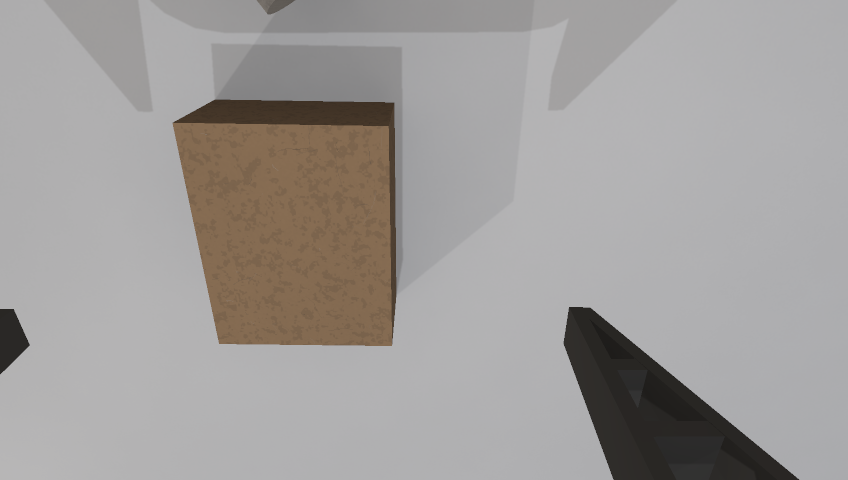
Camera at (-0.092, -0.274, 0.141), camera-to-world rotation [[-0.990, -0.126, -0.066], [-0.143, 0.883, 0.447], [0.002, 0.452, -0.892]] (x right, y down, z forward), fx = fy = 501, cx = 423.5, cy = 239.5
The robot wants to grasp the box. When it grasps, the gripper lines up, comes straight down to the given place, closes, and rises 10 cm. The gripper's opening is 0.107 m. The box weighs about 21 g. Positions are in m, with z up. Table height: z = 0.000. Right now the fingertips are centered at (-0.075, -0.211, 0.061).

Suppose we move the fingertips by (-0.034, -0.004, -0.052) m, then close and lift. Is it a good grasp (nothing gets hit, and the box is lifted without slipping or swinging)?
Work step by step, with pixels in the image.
Open fingertips: (269, 220) and (637, 219)
Their height above the table: 0.009 m
Way in: a finger hits the box at (249, 232).
Answer: No.

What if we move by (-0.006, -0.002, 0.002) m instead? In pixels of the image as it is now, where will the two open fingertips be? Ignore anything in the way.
(46, 331) and (602, 329)

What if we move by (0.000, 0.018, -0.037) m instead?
(130, 297) and (515, 296)

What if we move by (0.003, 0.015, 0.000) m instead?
(24, 384) and (533, 382)
